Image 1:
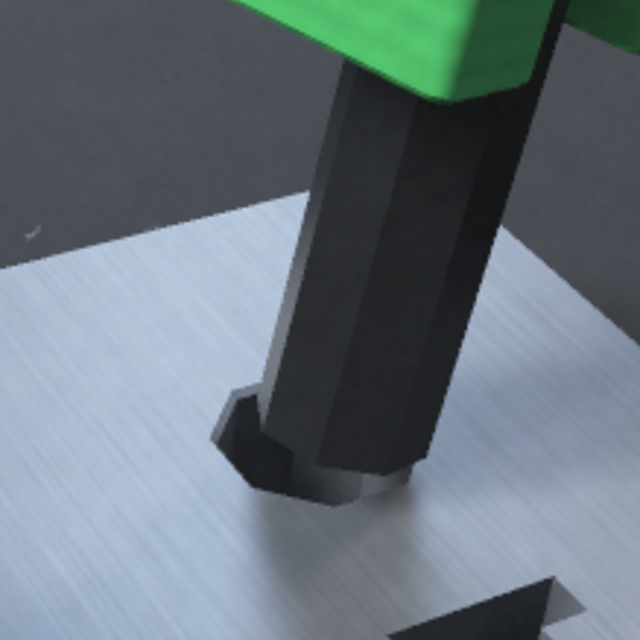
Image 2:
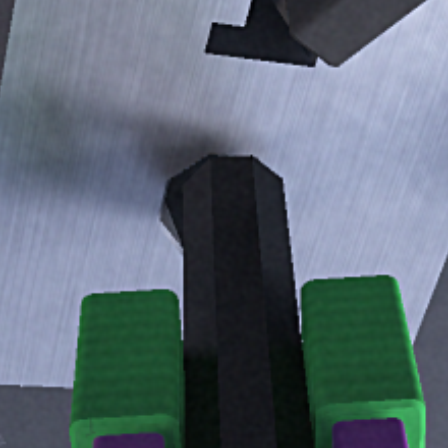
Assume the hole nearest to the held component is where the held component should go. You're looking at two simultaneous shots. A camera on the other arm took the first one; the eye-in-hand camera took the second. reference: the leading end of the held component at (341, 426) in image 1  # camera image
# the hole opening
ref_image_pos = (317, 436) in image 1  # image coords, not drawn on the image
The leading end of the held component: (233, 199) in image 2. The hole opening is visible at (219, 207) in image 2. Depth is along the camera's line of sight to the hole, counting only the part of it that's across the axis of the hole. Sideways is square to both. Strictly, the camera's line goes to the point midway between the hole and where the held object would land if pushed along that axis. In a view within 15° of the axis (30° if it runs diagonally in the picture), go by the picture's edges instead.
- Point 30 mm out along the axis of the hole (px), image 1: (365, 54)
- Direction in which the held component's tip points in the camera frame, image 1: [-0.20, 0.82, 0.53]
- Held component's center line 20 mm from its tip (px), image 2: (240, 302)
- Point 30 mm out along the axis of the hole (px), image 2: (286, 361)
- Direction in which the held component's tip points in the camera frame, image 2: [-0.02, -0.60, 0.80]
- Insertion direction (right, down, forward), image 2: [-0.22, -0.58, 0.78]
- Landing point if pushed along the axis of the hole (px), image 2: (227, 185)
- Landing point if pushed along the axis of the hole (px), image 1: (336, 461)
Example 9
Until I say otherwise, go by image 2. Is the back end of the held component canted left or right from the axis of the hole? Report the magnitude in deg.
11° left
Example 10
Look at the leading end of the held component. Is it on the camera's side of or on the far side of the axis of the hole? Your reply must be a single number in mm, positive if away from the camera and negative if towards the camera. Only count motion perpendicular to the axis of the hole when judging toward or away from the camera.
-2.3
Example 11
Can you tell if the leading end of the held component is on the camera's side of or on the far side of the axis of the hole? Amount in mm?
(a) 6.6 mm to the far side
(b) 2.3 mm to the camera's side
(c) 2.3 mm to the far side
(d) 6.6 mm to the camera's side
b
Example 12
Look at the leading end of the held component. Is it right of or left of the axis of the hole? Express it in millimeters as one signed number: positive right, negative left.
2.0
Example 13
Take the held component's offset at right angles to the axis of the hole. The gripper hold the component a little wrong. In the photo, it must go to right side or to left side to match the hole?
Left side
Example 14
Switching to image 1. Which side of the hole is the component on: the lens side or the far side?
the lens side
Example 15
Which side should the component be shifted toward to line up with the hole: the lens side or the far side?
the far side
